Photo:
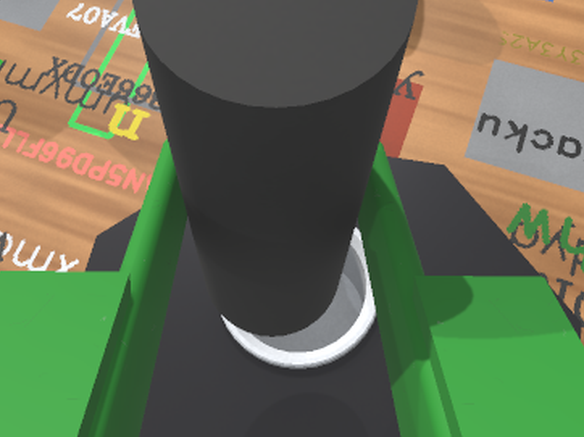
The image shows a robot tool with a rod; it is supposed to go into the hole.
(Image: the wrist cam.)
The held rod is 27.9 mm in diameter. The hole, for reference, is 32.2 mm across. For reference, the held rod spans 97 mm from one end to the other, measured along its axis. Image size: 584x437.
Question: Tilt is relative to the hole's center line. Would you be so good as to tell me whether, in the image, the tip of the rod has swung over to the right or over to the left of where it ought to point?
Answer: It has swung 4° over to the left.

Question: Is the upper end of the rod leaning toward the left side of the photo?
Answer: No

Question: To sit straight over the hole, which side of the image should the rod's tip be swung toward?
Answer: Right

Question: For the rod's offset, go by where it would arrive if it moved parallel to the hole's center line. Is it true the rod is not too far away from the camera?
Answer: Yes

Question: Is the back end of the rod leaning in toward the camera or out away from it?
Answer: toward

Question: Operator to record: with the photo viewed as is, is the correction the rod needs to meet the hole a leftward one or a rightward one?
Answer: Rightward

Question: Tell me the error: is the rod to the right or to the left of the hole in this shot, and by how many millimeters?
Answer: To the left, 5.0 millimeters
